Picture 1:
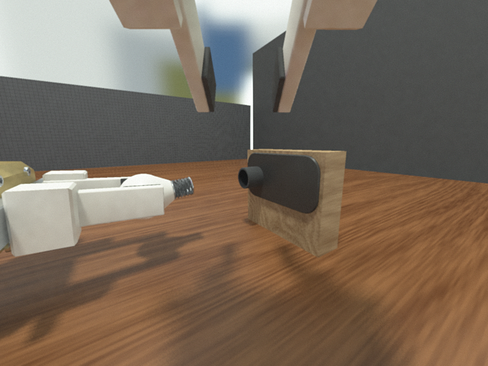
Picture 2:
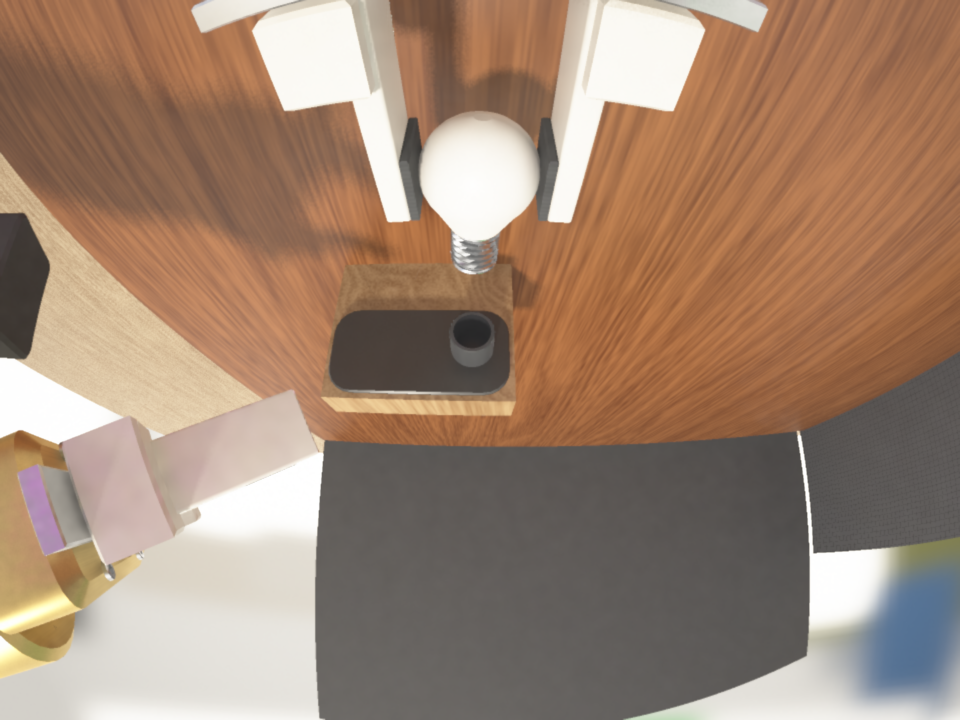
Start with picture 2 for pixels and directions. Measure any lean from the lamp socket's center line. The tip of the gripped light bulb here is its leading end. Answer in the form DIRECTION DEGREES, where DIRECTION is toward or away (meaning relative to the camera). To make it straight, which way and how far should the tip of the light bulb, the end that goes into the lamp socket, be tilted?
away 6
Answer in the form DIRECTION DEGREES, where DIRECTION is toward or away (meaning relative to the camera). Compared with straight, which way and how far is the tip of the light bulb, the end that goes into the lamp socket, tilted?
toward 6
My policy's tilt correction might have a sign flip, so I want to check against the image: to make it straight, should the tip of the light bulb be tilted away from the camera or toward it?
The tip should be tilted away from the camera.
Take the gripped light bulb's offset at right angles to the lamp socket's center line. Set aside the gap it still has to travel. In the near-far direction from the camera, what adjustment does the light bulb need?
Move it nearer the camera.
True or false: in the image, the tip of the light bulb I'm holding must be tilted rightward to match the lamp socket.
True
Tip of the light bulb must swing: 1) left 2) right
2
